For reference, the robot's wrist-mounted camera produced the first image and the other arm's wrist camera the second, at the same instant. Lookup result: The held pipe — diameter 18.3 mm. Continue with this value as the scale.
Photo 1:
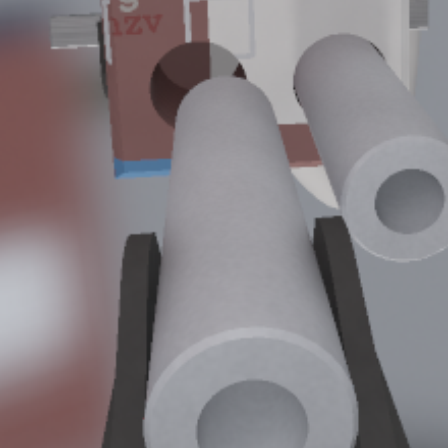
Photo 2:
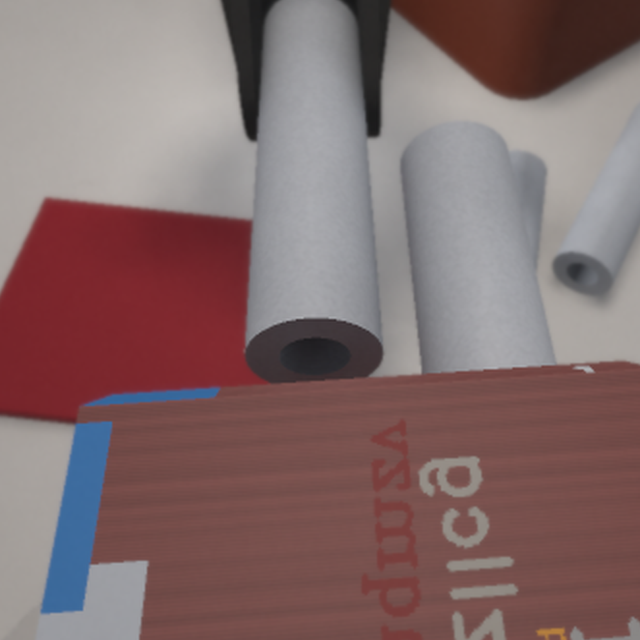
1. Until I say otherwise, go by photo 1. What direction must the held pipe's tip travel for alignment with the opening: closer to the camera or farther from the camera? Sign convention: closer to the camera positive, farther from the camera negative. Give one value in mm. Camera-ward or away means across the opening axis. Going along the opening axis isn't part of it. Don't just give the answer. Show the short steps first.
Photo 1: leading end at [225, 124], opening at [198, 88]
Photo 2: leading end at [315, 357], opening at [281, 443]
Let g be the gap along the axis, d the offset away from photo 1's camera, and s the offset to the right in photo 1
s ≈ 4.8 mm
In photo 1 it looks 6.5 mm out along the axis: 0.34 g + 0.94 d - 0.05 s = 6.5
In photo 2 it looks 11.2 mm out along the axis: 0.93 g + 0.38 d + 0.06 s = 11.2
Solving: g = 10.3 mm, d = 3.4 mm
Answer: 3.4
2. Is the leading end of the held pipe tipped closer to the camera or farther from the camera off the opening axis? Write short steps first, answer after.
If it were straight, the held pipe would be seen about 23° from end-on
It's seen about 20° from end-on
Its tail end leans 23 - 20 = 3° closer to the camera, so its leading end points farther from the camera
Answer: Farther
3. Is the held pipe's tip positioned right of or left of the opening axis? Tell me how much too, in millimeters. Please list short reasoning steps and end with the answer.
Leading end at [225, 124], opening at [198, 88]
Gap along the axis ≈ 10.5 mm
Pushed straight in, it lands at [223, 103]
Its miss has a component of 24.4 px right
Scale that way ≈ 5.1 px/mm
Offset = 24.4 / 5.1 = 4.8 mm
Answer: 4.8 mm right
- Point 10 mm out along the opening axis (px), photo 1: [198, 107]
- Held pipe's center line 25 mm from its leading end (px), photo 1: [230, 183]
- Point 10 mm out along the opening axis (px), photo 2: [282, 374]
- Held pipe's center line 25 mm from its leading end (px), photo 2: [313, 218]
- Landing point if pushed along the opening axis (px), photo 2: [316, 430]
